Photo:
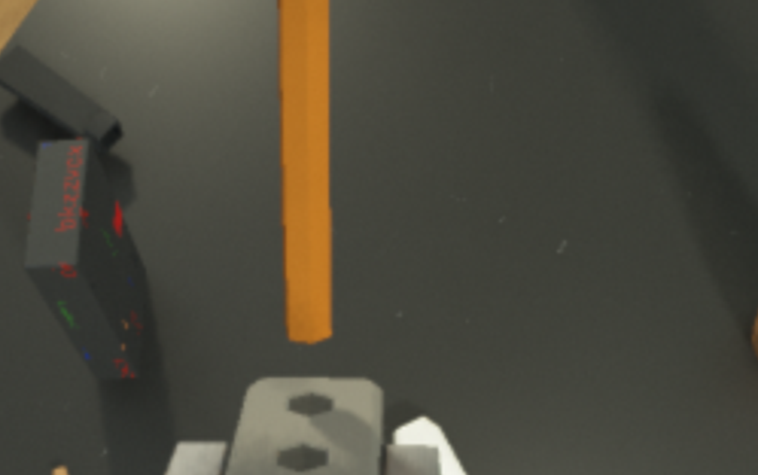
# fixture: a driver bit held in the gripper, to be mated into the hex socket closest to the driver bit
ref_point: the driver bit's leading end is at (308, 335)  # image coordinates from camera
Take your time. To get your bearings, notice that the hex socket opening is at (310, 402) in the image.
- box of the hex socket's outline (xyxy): [286, 391, 333, 414]
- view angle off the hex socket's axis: 63°
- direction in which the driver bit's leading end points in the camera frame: [-0.02, 0.85, 0.52]
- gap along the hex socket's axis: 10 mm
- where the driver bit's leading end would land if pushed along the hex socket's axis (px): (310, 403)
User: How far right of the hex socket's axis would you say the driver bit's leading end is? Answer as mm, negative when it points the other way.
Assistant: 0
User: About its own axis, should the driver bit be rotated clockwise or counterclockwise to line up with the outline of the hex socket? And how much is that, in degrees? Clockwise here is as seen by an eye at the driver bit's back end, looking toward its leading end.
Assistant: Hard to tell from this view: probably between 24° clockwise and 5° counterclockwise. I'd look again from closer, or from another side.
